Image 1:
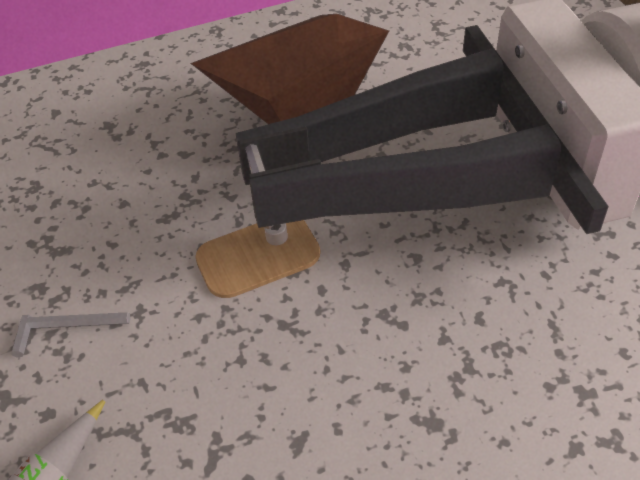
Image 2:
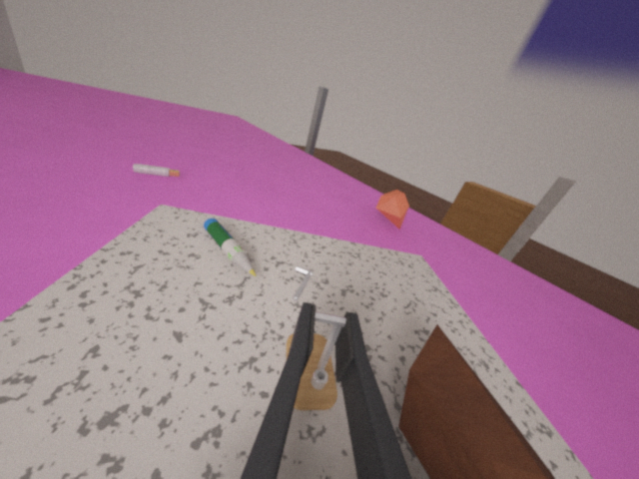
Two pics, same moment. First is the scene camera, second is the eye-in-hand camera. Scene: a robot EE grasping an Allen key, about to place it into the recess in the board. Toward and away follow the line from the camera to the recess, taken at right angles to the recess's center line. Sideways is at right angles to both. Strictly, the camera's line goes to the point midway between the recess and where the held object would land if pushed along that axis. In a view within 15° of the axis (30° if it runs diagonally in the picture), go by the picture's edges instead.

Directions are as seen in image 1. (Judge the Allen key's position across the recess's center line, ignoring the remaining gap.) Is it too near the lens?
Yes

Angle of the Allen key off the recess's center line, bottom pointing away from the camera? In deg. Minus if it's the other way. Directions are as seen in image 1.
1
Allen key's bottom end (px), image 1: [268, 225]
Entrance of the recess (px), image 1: [275, 226]
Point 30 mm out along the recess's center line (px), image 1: [267, 171]
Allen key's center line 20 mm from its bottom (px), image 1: [260, 190]
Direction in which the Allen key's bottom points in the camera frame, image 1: [0.09, 0.63, 0.77]
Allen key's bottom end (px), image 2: [320, 368]
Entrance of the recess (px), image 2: [321, 375]
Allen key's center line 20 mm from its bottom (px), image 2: [329, 345]
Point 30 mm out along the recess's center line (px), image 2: [336, 343]
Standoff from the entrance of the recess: 2.4 mm
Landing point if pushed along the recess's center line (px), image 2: [319, 370]
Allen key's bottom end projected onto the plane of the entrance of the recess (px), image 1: [268, 229]
